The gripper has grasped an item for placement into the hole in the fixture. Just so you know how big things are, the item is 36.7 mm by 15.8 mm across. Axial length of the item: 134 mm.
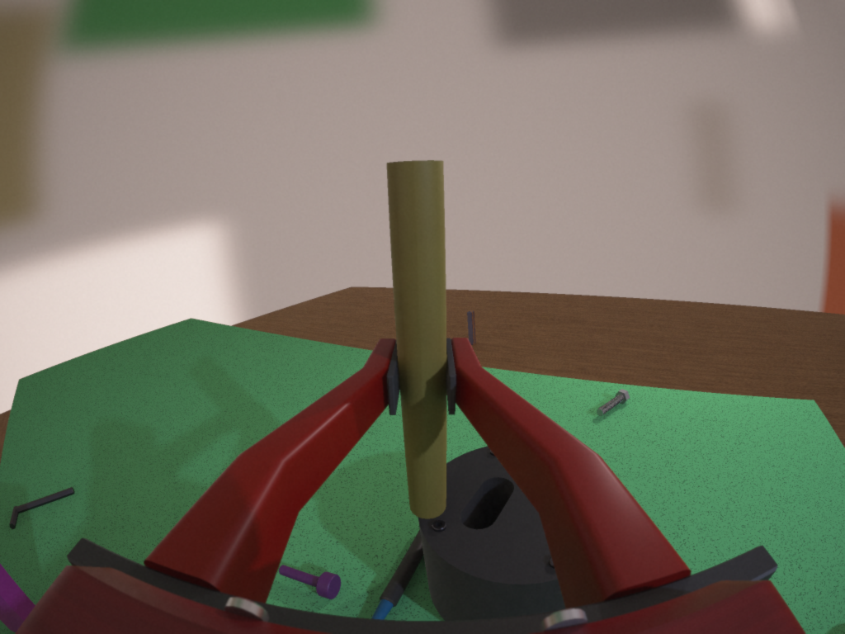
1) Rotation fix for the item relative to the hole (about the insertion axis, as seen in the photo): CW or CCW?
CW

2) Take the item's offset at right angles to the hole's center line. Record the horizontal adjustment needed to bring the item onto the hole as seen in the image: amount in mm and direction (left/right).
27.1 mm right

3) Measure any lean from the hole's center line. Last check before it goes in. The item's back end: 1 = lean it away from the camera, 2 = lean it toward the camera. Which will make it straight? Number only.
1

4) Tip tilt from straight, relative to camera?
6.5° away from the camera.

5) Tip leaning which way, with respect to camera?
Away from the camera.

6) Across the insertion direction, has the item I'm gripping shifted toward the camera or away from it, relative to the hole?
It has shifted away from the camera.

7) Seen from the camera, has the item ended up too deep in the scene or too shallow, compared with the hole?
Too deep

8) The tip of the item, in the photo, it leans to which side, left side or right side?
left

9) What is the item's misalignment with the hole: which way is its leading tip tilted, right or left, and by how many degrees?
Left, 3.6 degrees

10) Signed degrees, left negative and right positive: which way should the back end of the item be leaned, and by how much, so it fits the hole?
-3.6°
